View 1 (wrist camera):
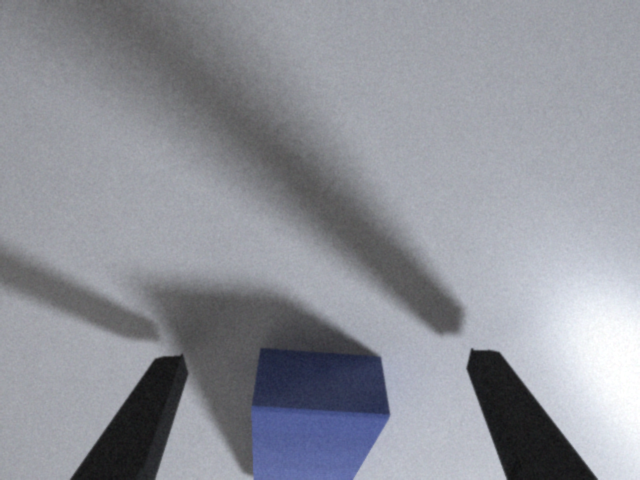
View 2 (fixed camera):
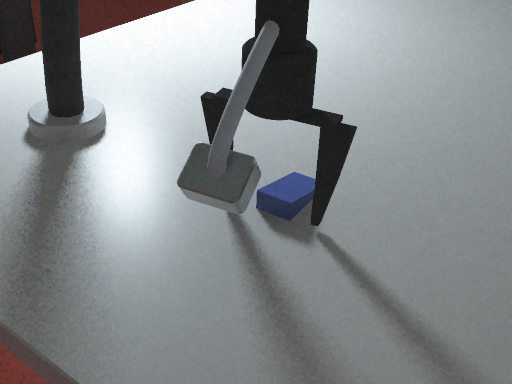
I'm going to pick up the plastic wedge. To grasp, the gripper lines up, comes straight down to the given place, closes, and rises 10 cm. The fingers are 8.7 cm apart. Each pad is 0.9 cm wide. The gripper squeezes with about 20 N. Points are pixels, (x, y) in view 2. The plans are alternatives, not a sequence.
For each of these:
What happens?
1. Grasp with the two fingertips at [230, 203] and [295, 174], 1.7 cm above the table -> It slips out of the fingers as they lift.
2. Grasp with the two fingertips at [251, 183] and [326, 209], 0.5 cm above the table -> It's held firmly, and lifts cleanly.
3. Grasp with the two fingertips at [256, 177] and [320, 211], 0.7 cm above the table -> It's held firmly, and lifts cleanly.
